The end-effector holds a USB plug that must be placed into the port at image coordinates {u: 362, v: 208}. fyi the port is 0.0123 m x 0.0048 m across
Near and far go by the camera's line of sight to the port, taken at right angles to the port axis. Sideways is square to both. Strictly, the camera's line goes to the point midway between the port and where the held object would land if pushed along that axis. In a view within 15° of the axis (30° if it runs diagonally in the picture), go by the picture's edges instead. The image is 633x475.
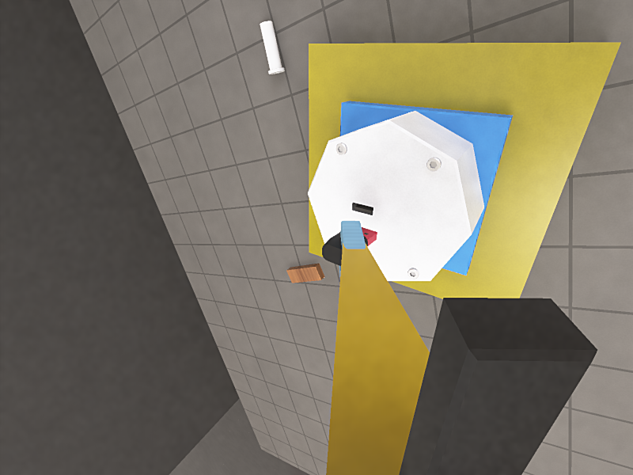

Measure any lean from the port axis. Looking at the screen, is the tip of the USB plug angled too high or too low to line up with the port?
Too low
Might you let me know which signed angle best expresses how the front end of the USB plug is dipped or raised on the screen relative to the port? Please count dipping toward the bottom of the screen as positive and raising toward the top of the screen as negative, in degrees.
+5°
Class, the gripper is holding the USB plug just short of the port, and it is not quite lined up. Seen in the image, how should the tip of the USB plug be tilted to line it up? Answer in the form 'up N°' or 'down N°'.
up 5°
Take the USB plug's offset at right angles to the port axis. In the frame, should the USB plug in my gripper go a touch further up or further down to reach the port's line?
up
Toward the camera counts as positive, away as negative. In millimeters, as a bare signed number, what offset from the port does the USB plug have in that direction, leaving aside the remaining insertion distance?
1.1
